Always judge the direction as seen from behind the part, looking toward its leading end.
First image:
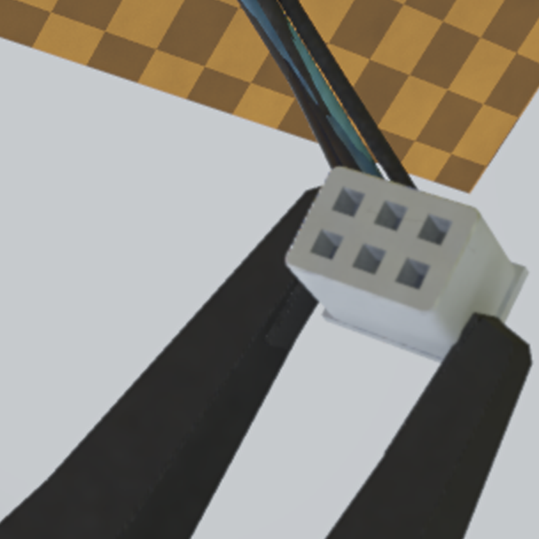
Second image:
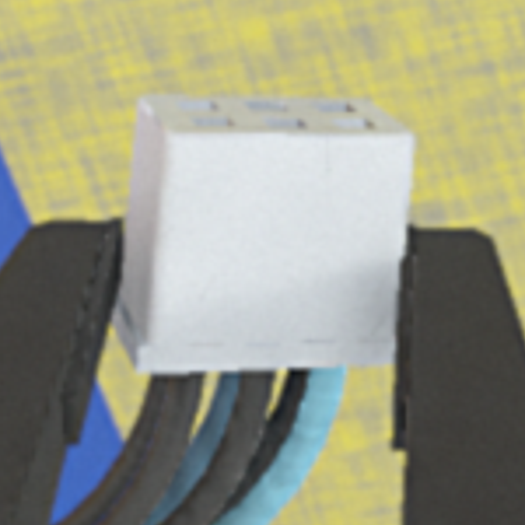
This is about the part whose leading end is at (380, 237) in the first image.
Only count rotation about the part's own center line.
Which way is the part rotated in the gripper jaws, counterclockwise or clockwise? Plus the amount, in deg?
20° clockwise
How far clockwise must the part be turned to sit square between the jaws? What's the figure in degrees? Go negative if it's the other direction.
-20
